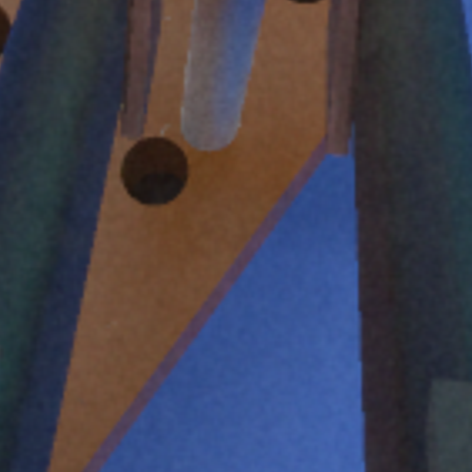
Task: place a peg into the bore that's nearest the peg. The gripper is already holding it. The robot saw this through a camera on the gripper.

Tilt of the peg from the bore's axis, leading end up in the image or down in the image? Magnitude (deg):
down, 6.0°

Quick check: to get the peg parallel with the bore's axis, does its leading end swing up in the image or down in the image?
up

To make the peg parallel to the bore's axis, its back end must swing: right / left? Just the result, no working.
left

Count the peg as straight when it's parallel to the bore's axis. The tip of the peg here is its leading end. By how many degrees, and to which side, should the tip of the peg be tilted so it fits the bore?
2.6° to the right

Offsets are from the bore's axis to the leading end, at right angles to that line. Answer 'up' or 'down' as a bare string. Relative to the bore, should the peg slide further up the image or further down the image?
down

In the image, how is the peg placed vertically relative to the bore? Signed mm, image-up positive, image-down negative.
+3.3 mm

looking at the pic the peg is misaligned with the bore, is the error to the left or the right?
to the right
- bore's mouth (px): (154, 171)
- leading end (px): (209, 122)
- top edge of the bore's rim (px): (155, 136)
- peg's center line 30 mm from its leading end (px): (226, 21)
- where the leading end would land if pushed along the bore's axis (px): (209, 139)
